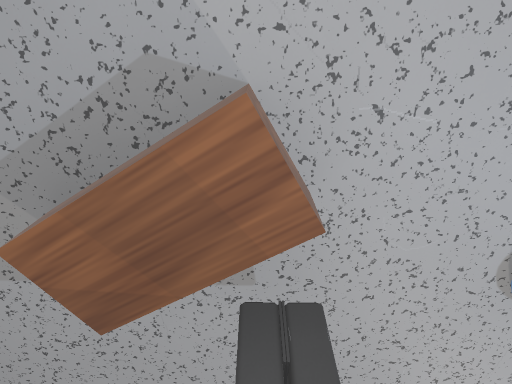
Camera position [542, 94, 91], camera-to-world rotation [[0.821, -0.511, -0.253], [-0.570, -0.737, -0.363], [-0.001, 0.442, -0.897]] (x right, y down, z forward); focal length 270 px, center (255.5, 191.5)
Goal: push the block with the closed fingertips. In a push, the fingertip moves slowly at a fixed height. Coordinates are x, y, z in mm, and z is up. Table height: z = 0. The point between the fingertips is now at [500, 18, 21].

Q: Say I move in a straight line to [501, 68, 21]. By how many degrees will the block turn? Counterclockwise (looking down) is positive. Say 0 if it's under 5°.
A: 21

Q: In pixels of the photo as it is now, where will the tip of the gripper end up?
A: [195, 221]

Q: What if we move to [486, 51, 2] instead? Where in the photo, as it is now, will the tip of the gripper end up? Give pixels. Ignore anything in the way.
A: [204, 243]

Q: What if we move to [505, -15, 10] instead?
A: [327, 332]

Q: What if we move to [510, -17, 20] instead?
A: [347, 352]
